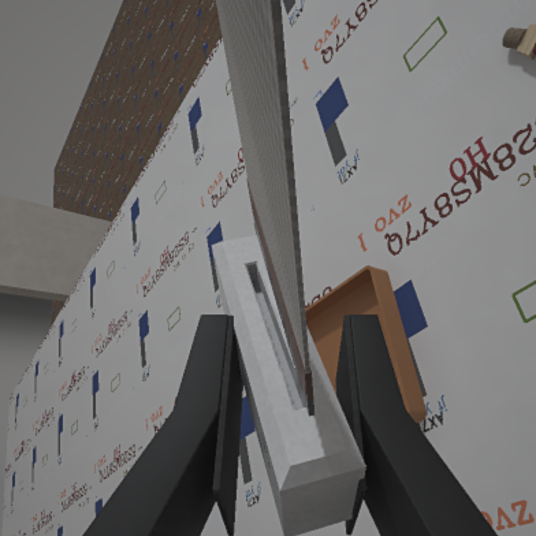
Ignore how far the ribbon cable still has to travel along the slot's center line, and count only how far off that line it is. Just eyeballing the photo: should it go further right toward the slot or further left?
It should go further left.
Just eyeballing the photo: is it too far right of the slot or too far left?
It's too far right.
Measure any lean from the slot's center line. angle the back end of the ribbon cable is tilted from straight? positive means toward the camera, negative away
+10°
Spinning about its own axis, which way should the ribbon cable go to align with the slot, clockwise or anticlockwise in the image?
It should go anticlockwise.
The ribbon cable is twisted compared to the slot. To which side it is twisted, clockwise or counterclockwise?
Clockwise
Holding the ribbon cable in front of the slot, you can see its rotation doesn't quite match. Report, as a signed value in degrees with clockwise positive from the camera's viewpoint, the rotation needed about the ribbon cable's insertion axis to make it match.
-2 degrees
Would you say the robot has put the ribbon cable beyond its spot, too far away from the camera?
No
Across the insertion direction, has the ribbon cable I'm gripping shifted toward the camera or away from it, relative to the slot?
It has shifted toward the camera.
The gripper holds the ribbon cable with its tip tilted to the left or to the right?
The tip is tilted to the right.
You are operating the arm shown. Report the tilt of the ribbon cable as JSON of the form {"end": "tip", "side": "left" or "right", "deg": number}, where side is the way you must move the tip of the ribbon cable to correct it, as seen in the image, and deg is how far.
{"end": "tip", "side": "left", "deg": 3}
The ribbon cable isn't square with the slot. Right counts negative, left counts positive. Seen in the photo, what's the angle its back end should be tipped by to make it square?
-3°
